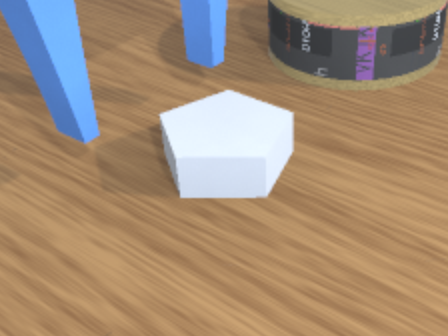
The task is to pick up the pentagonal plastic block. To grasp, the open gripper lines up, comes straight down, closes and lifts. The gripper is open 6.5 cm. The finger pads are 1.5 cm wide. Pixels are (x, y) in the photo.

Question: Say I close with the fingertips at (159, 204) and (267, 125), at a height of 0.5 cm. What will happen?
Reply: It's held firmly, and lifts cleanly.
